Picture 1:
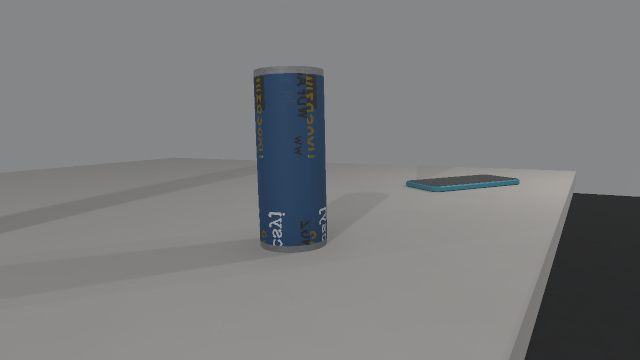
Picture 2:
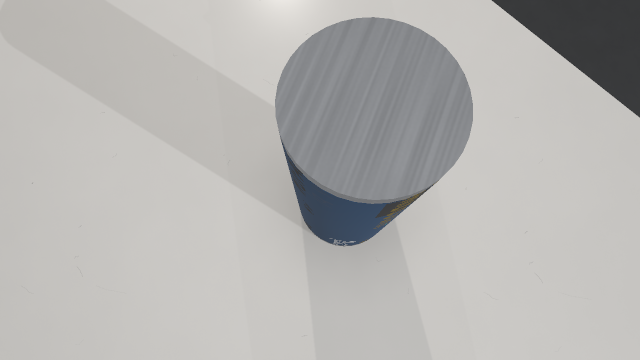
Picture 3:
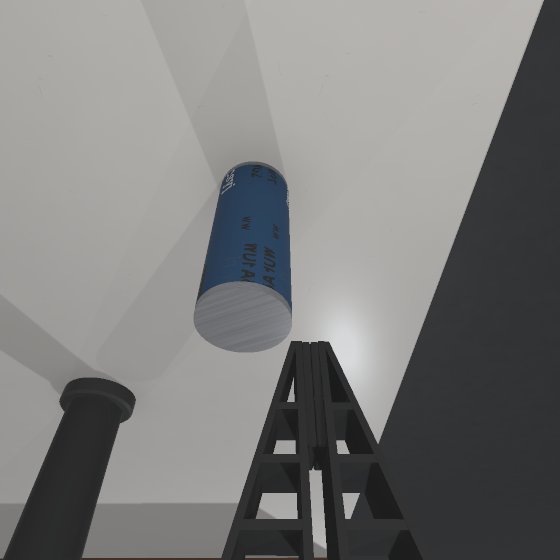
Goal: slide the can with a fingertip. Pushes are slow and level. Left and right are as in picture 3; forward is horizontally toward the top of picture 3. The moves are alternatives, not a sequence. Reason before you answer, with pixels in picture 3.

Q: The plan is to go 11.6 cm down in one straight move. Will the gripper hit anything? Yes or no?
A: Path of the gripper's tip: (308, 356) to (297, 178)
Height above the table: 19.6 cm to 8.1 cm
Nothing is in the way.
Answer: No

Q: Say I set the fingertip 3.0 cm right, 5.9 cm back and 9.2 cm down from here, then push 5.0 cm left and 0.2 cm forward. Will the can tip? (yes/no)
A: Center of mass: (249, 245)
Path: (345, 288) to (260, 286)
The push is 10.4 cm up, and the edge of the base is 2.6 cm past the center of mass.
Tipping takes table friction over about 0.2, and most tables have more.
Answer: yes
